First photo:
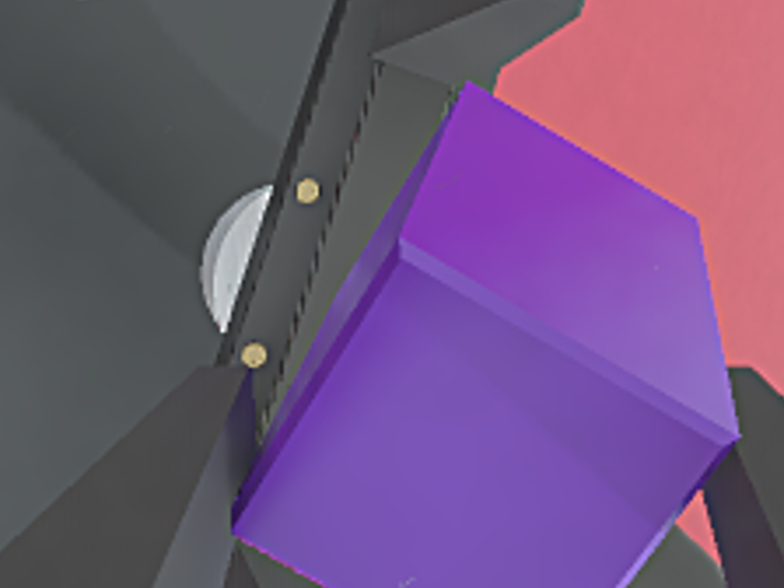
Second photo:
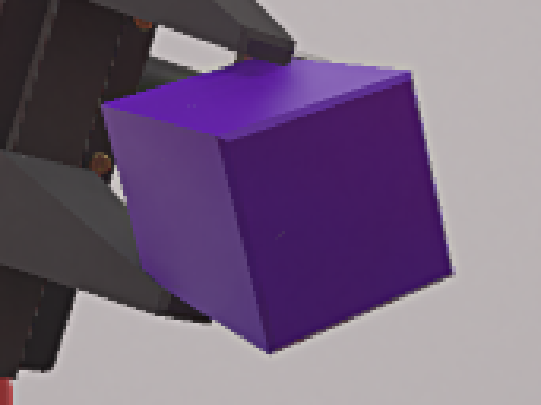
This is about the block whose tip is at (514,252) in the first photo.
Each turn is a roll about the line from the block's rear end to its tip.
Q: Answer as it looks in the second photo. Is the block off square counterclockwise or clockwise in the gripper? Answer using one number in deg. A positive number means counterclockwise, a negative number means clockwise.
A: 30.5

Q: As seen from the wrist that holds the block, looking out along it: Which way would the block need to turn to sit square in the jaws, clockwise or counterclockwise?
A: counterclockwise
